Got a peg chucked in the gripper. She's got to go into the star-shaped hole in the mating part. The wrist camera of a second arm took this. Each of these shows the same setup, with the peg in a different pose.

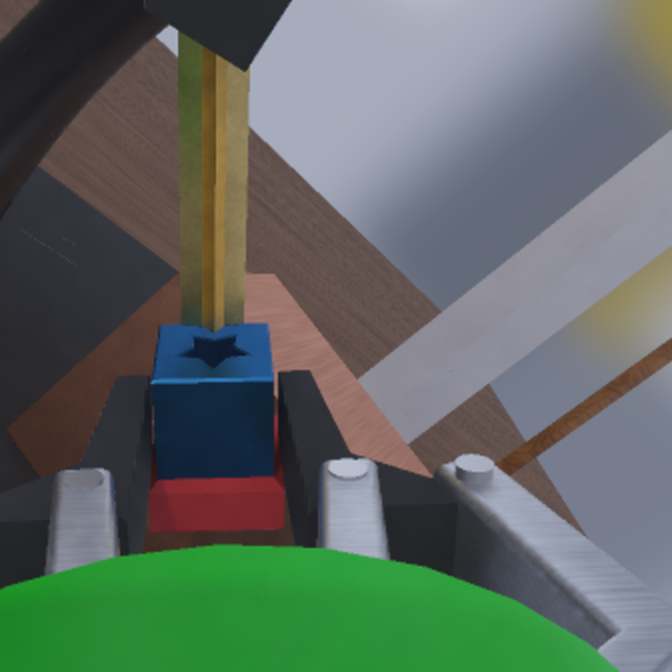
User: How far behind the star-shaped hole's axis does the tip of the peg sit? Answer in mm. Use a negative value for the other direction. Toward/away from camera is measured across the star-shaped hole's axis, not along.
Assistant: +4.0

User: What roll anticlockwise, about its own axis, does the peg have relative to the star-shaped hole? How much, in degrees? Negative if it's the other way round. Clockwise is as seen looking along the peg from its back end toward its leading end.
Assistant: +5

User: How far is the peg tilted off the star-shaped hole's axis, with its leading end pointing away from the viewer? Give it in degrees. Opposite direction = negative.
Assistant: -1

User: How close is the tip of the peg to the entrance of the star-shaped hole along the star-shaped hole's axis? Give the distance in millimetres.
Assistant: 2.8 mm

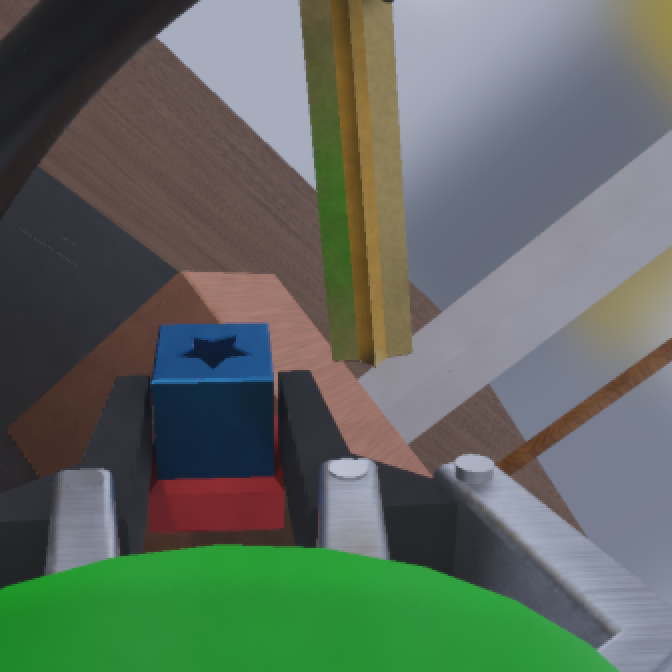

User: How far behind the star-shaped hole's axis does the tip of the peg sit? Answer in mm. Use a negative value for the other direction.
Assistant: -23.5

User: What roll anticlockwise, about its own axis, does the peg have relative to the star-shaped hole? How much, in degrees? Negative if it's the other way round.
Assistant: -2

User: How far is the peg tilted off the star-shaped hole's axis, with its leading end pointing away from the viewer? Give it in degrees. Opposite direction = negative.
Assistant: -8

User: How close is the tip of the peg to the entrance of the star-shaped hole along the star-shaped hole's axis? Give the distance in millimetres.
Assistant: 12.3 mm

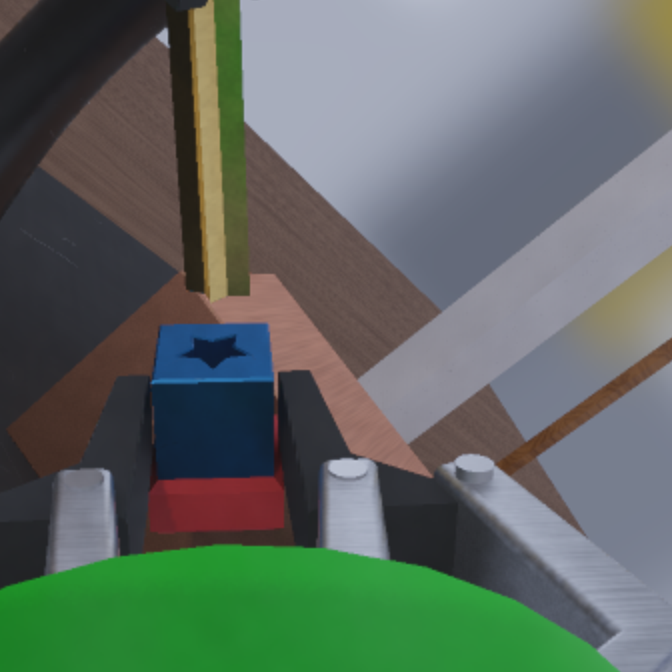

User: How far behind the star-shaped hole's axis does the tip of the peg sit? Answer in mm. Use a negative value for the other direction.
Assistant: -1.3

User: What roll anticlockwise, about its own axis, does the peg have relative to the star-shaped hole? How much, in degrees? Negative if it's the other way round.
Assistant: -17

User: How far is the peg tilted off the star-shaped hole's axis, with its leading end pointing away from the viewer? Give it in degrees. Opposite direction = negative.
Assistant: 0

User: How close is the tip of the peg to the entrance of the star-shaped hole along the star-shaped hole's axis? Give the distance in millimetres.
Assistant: 10.4 mm
